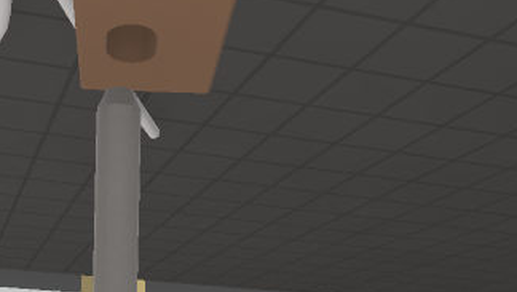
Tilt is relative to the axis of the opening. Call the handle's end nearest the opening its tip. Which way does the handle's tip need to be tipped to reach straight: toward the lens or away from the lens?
Away from the lens, by 9°.
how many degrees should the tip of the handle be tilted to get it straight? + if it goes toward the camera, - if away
-9°
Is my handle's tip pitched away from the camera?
No.
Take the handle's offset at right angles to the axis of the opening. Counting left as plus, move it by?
-2.2 mm
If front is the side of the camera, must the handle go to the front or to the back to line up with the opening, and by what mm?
To the front, 3.7 mm.
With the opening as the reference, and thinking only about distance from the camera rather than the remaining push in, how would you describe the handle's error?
Further from the camera than the target
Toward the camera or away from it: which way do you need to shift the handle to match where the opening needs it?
Toward
